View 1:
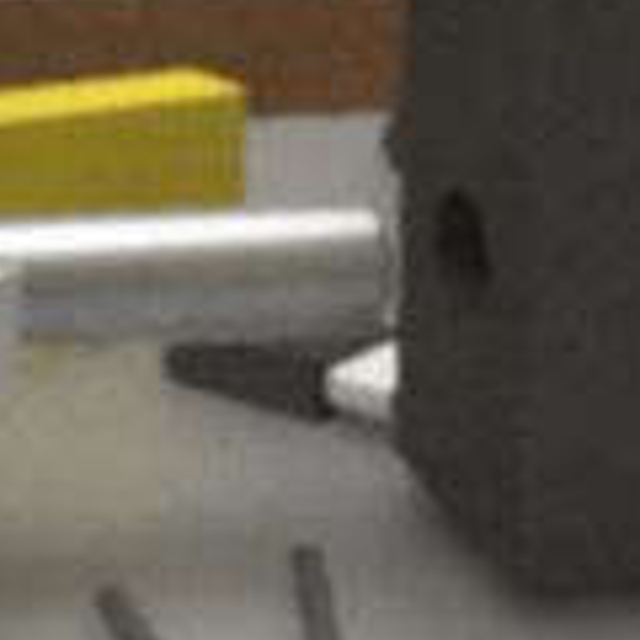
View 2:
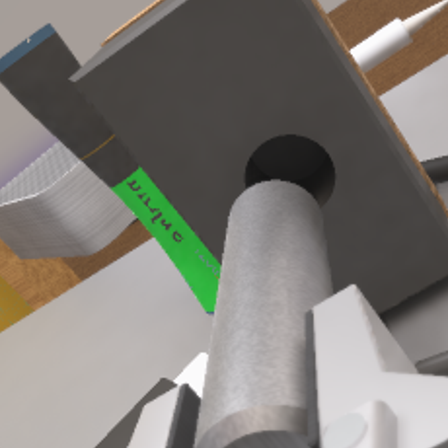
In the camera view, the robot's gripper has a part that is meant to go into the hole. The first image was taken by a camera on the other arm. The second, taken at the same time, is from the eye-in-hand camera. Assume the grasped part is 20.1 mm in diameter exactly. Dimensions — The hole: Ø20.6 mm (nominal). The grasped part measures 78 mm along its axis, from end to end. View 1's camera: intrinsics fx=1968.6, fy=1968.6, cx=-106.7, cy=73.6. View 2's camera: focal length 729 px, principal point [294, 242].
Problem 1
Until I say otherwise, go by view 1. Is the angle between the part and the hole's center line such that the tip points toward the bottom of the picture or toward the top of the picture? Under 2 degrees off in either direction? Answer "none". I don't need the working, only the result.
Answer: none
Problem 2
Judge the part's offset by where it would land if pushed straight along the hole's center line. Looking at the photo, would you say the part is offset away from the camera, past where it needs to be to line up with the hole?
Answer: Yes
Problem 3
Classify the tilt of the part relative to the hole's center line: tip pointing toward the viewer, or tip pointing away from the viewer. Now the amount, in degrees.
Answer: away, 1 degree
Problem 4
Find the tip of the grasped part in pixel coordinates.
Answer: [373, 265]
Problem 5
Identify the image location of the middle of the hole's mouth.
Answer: [461, 255]
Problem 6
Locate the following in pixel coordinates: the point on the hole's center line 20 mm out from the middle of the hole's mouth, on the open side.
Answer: [332, 263]
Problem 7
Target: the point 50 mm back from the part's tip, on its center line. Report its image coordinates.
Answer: [52, 282]
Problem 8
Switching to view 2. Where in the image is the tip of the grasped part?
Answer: [275, 221]
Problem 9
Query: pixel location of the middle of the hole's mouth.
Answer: [290, 178]
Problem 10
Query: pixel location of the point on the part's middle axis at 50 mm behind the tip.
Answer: [275, 352]
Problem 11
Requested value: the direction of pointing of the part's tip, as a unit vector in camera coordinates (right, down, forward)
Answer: [-0.02, -0.43, 0.90]
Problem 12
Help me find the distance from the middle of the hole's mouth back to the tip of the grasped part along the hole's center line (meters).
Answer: 0.0116 m
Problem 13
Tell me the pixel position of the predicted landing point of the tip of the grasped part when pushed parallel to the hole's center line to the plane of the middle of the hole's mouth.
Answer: [276, 200]
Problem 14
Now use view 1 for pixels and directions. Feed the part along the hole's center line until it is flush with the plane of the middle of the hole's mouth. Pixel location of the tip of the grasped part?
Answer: [445, 261]
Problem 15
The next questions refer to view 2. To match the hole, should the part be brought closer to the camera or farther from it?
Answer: Closer
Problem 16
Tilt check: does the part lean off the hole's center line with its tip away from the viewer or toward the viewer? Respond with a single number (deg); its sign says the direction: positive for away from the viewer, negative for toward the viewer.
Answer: 1
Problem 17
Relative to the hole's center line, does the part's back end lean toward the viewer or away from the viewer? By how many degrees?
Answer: toward, 1 degree
